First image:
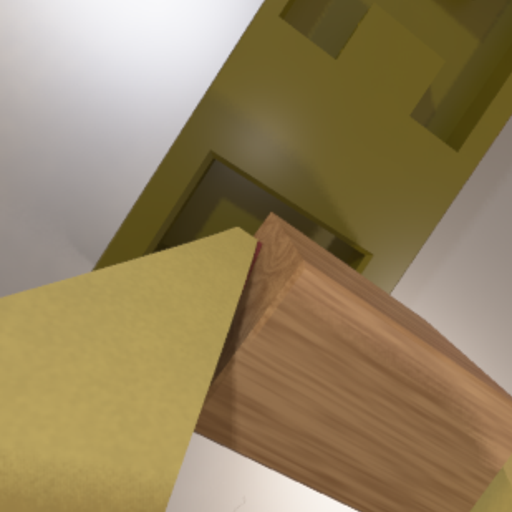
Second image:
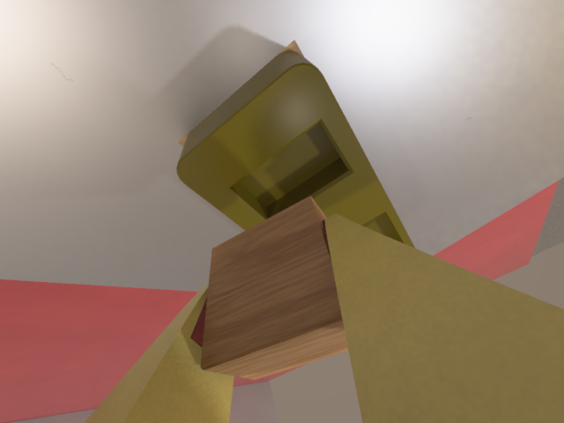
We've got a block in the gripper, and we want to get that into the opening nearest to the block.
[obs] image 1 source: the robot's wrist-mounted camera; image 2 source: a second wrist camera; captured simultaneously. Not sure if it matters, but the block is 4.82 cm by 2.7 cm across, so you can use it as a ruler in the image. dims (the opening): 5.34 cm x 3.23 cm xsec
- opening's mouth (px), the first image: (263, 255)
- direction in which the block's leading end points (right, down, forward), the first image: [-0.26, -0.19, 0.95]
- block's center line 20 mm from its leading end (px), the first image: (339, 349)
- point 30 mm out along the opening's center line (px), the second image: (303, 220)
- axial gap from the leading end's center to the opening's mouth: 30.0 mm
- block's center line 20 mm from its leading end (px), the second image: (281, 279)

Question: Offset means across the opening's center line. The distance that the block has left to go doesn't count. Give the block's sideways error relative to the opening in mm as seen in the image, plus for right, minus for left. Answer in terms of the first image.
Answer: +11.5 mm
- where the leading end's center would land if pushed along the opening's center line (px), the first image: (308, 279)
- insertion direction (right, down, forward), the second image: [-0.16, -0.64, 0.75]
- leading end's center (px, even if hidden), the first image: (320, 314)
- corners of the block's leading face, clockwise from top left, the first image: (271, 215), (421, 320), (362, 400), (204, 307)

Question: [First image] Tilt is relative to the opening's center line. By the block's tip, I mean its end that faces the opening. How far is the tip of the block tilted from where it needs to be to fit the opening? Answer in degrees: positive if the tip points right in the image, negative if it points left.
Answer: -4°

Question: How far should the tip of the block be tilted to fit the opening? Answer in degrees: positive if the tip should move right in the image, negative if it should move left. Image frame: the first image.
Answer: +4°
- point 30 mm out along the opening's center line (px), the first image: (264, 285)
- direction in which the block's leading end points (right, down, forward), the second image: [-0.14, -0.70, 0.70]

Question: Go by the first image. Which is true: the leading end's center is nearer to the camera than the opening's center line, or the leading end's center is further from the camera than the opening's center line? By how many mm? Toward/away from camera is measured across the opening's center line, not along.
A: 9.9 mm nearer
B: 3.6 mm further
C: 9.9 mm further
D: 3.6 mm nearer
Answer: C

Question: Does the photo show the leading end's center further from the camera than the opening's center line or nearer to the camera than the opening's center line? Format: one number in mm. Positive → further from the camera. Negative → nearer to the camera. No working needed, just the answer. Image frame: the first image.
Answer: 9.9
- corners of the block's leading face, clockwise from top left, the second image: (214, 247), (309, 196), (335, 230), (250, 271)
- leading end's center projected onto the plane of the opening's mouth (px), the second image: (268, 197)

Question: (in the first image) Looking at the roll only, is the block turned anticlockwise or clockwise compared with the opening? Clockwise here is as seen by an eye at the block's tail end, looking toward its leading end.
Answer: clockwise

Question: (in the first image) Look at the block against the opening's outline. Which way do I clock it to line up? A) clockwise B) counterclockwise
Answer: B
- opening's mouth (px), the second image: (291, 180)
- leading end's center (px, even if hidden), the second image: (276, 238)

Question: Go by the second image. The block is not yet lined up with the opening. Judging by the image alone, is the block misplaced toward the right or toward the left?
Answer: Toward the left

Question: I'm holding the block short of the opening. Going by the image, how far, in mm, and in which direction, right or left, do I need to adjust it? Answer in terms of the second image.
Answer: 13.4 mm, right
